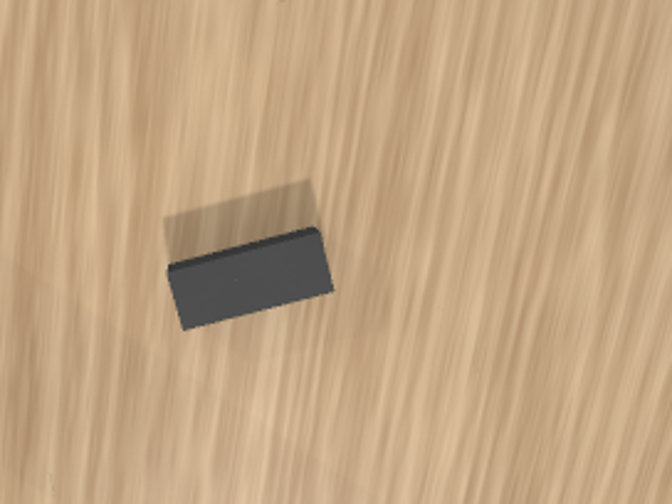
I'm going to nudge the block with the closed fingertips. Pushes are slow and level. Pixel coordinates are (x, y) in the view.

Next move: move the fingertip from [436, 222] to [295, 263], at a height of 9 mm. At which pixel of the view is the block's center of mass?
[249, 277]

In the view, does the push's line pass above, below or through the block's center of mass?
Through it

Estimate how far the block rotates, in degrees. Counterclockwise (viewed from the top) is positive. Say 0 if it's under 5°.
0
